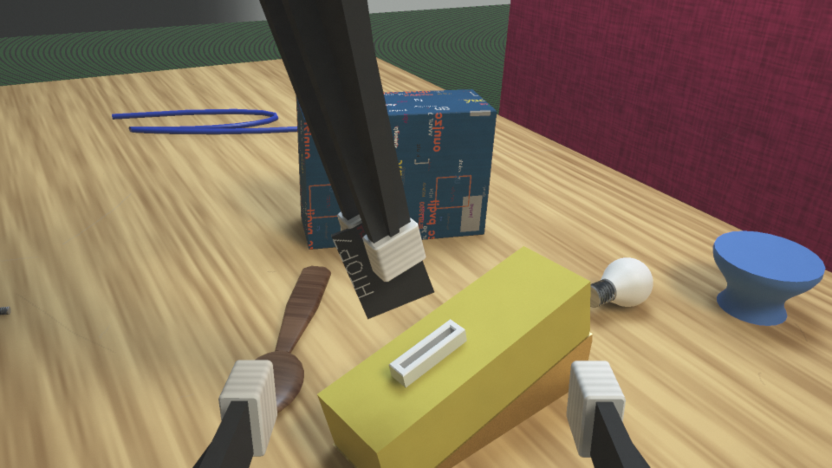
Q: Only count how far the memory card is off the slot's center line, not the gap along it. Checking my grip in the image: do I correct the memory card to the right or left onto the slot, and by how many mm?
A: Right, 6.1 mm
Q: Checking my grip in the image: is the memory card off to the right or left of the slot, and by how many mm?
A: Left, 6.1 mm
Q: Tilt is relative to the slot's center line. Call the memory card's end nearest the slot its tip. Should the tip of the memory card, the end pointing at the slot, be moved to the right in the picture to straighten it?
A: No
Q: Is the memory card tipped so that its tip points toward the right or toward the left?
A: Its tip points toward the right.
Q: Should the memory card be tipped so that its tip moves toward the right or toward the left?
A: Its tip should move toward the left.
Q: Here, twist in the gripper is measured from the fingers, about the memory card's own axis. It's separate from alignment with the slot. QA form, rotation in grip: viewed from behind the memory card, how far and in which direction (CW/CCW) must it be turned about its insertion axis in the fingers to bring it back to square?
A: 20° CCW
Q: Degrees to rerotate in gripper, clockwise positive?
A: -20°
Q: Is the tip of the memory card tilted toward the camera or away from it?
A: toward
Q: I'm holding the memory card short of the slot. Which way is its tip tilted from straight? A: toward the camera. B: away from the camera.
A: A
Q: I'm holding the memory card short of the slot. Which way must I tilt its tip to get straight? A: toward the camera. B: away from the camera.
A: B
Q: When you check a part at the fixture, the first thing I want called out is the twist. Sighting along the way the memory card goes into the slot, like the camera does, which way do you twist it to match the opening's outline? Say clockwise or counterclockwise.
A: counterclockwise
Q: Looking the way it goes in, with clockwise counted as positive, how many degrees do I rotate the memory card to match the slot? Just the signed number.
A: -27
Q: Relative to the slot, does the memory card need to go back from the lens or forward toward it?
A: Back from the lens, 3.9 mm.
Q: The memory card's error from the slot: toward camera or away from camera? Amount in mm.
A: Toward camera, 3.9 mm.
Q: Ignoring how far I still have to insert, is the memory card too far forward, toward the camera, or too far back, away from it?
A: It's too far forward.
